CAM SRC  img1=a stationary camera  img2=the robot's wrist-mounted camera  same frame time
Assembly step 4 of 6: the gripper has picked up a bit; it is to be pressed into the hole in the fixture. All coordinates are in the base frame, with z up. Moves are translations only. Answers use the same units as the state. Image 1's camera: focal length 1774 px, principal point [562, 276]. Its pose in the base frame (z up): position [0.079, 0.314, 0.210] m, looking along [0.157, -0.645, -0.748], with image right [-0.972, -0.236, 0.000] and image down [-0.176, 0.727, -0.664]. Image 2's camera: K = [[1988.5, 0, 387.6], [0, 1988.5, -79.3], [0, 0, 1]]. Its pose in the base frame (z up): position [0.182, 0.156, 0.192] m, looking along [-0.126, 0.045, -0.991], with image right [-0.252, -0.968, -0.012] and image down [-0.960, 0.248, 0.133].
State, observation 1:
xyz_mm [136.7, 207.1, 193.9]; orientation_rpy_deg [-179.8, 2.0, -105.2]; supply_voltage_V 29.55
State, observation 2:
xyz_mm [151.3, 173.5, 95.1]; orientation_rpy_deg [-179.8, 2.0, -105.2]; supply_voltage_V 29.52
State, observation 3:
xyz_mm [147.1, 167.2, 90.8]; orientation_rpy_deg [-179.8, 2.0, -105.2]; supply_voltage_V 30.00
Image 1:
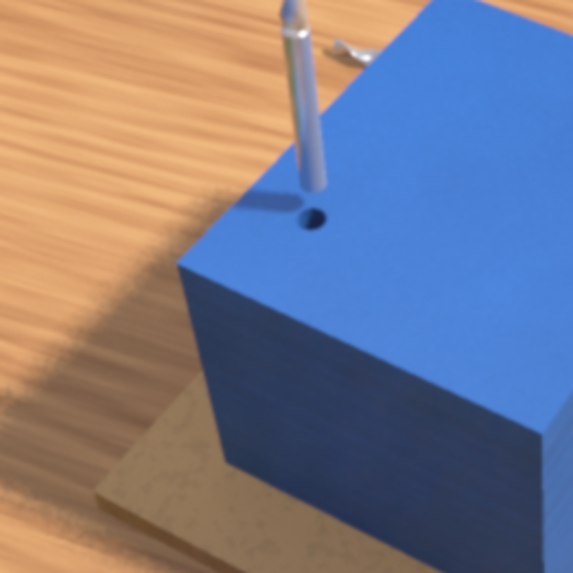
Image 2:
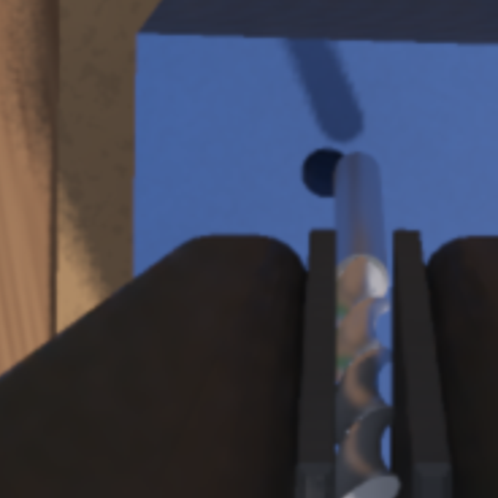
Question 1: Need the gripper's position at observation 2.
[151.3, 173.5, 95.1]

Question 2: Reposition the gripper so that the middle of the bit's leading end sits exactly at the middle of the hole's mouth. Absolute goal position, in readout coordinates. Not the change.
[146.8, 169.8, 87.3]
